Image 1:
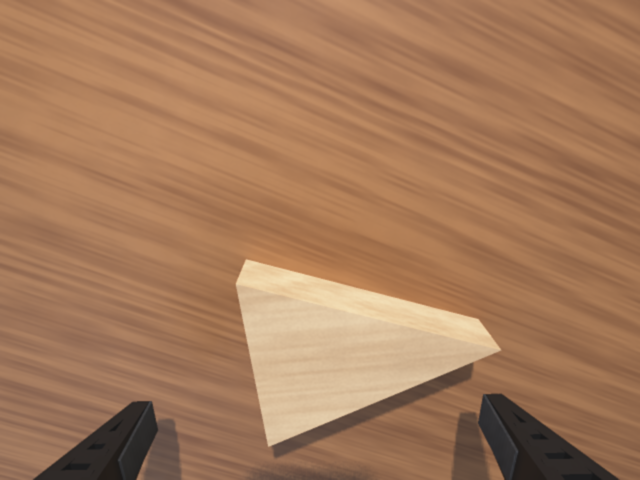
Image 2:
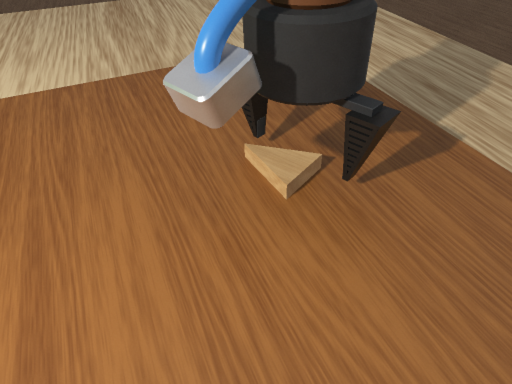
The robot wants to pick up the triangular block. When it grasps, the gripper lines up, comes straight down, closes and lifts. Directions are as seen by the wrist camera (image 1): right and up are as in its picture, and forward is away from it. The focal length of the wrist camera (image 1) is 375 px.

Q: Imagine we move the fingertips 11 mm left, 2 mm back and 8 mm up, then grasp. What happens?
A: A finger hits the triangular block on the way in.
